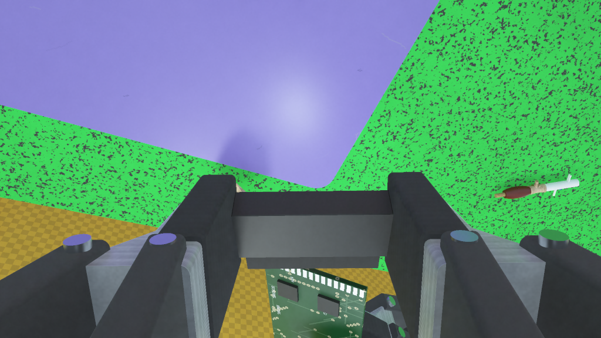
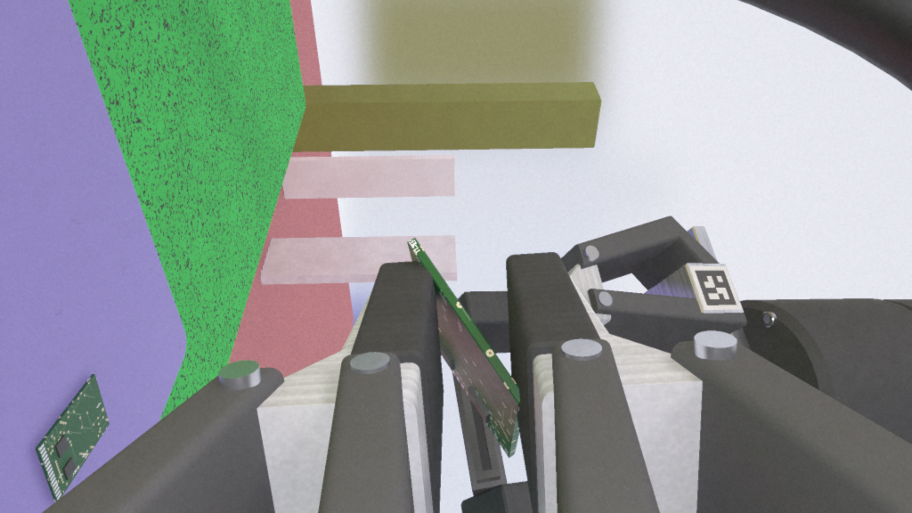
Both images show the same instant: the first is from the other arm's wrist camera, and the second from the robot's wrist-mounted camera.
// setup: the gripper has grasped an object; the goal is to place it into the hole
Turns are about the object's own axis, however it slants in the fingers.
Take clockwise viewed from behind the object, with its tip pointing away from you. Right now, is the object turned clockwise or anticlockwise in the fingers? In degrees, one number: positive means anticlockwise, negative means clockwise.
30
